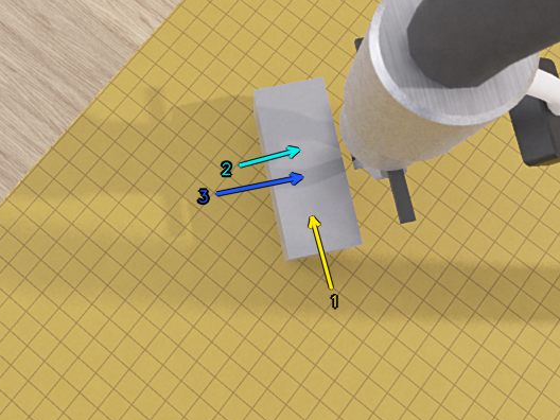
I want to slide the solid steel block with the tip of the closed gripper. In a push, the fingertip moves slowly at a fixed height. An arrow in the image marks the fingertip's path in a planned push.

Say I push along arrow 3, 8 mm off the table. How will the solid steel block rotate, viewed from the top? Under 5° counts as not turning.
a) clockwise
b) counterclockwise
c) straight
c
